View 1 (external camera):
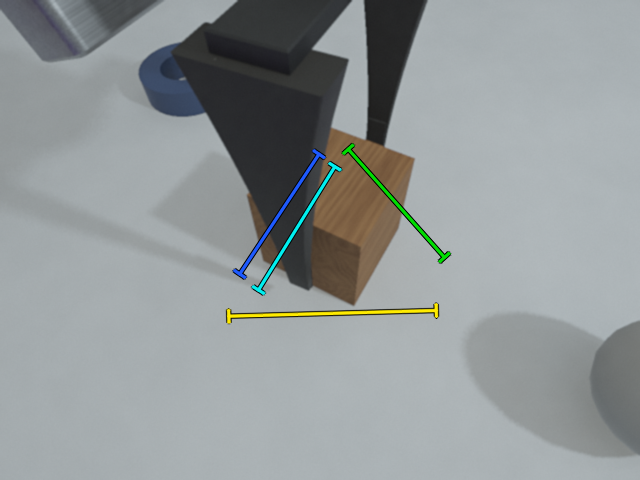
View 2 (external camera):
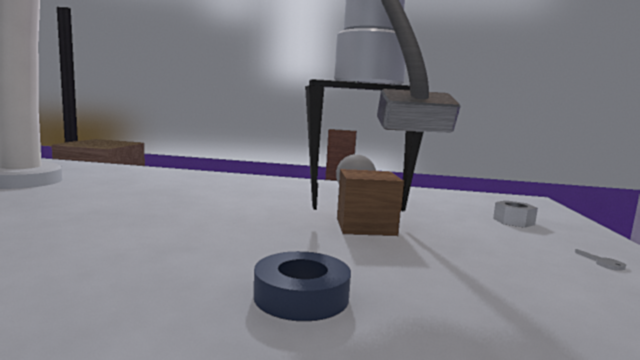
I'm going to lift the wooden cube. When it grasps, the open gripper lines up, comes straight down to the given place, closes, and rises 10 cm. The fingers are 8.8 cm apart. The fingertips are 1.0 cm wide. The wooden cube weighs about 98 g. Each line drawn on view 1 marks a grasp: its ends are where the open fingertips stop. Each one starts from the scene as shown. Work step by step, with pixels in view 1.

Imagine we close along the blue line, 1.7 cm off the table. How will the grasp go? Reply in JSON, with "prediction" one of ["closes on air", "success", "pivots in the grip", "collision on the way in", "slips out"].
Open fingertips: (239, 273) and (319, 154)
Way in: clear.
The fingers overlap it by 3.7 cm from their tips.
Width at the pads: 5.4 cm
Once gripped, the pads press on it head-on.
Weight: about 98 g
Center of mass: (332, 213), 2.7 cm horizontally from the middle of where it's gripped
The pads can hold that.
Answer: {"prediction": "success"}

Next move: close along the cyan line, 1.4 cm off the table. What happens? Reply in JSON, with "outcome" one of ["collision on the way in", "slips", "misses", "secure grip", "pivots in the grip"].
Open fingertips: (258, 290) and (334, 166)
Way in: clear.
The fingers overlap it by 4.0 cm from their tips.
Width at the pads: 5.4 cm
Once gripped, the pads press on it head-on.
Weight: about 98 g
Center of mass: (332, 213), 1.7 cm horizontally from the middle of where it's gripped
The pads can hold that.
Answer: {"outcome": "secure grip"}
